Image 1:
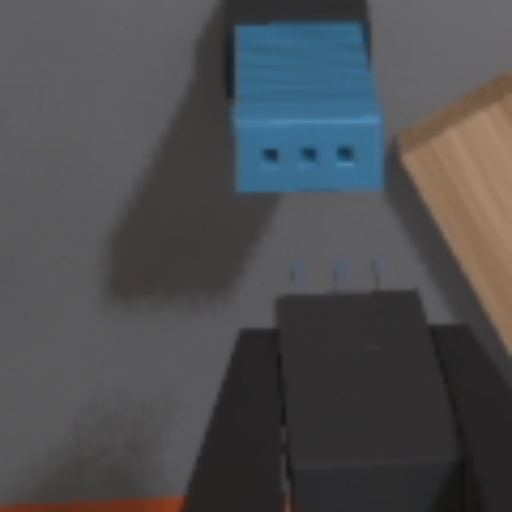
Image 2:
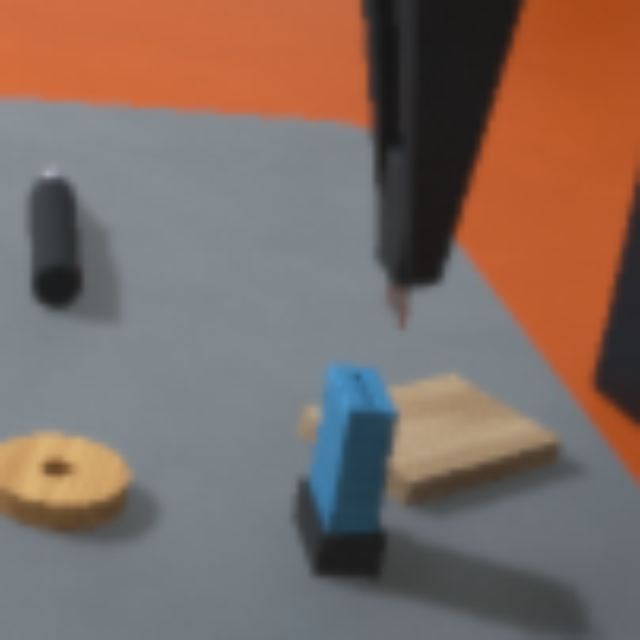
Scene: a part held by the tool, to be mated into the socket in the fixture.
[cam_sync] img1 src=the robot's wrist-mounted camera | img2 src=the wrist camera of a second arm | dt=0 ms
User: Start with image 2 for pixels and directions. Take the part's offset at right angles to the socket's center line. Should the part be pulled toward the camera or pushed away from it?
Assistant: pulled
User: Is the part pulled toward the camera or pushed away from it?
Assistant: pushed
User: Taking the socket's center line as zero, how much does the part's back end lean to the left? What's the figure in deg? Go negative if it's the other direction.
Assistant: 2.4
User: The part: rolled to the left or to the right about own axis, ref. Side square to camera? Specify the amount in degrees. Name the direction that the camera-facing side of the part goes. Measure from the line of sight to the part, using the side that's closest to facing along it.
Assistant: Unclear from this view: probably between 11.0° right and 59.0° right. I'd look again from closer, or from another side.
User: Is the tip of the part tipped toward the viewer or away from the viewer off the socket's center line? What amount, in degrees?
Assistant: toward, 1.2°
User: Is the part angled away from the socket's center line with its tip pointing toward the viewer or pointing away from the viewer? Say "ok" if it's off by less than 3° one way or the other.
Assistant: ok
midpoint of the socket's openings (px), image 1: (307, 157)
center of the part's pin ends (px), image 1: (338, 265)
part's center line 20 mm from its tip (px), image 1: (361, 399)
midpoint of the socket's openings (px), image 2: (363, 387)
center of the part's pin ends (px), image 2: (394, 316)
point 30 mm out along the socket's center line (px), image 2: (388, 240)
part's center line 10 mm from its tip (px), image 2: (400, 267)
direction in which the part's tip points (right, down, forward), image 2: [-0.09, 0.93, 0.34]
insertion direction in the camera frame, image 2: [-0.12, 0.92, 0.37]
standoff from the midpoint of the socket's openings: 14 mm
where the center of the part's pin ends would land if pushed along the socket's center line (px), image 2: (382, 382)
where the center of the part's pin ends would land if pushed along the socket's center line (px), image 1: (329, 190)
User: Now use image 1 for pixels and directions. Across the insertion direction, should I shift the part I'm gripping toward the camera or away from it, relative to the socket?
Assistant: I should shift it toward the camera.
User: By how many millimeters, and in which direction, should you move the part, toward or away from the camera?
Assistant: 5 mm toward the camera
